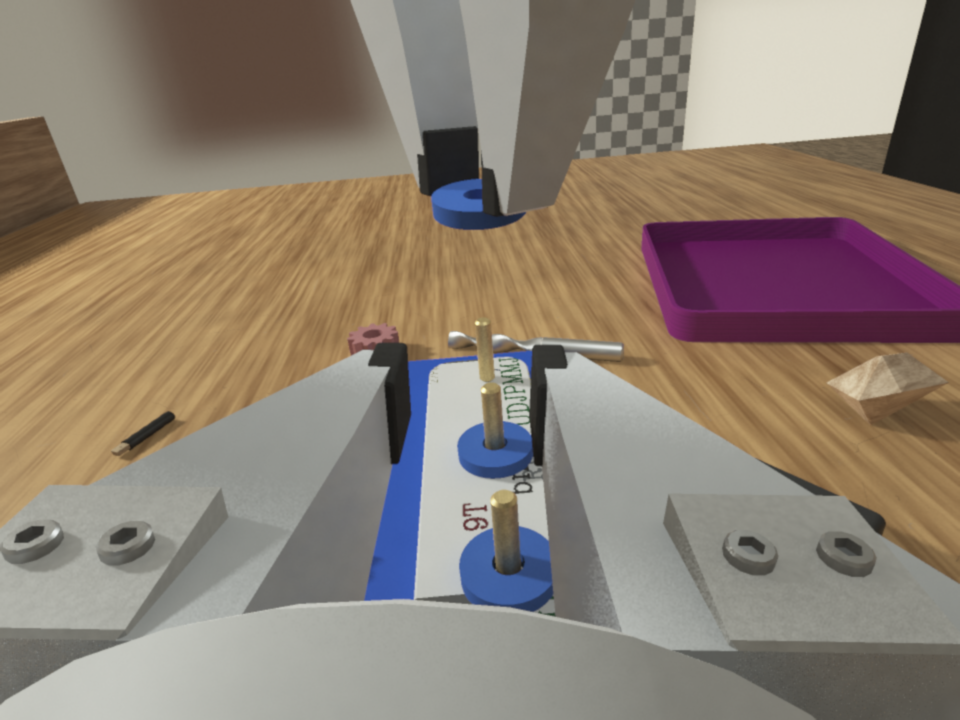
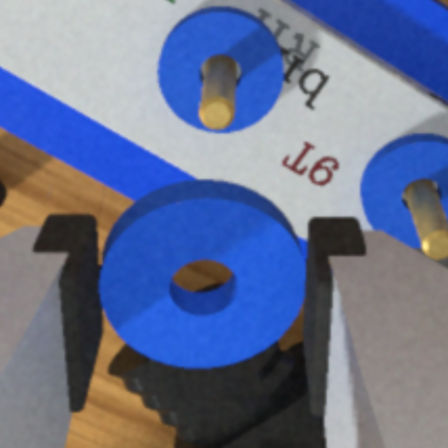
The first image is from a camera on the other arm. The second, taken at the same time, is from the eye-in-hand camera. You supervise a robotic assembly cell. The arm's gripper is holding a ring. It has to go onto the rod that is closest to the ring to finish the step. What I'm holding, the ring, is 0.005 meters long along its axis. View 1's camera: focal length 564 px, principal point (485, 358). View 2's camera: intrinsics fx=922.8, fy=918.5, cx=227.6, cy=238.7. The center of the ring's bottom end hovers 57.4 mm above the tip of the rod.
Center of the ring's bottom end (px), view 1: (480, 212)
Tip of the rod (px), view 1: (490, 386)
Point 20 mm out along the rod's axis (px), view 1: (486, 331)
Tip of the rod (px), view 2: (216, 114)
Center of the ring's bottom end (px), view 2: (201, 265)
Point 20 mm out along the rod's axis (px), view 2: (212, 158)
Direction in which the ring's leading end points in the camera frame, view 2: [-0.08, -0.53, 0.84]
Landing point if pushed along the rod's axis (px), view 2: (216, 110)
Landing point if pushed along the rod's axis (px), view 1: (492, 385)

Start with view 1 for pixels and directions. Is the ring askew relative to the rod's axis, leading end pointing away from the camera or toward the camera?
Away
